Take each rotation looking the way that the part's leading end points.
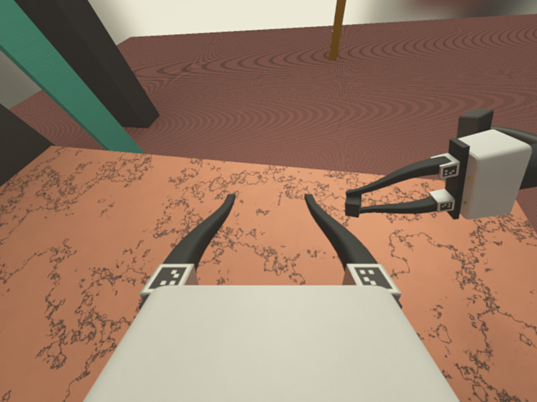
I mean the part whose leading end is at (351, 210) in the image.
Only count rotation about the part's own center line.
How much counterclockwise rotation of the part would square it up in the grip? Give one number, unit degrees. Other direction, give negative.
-10
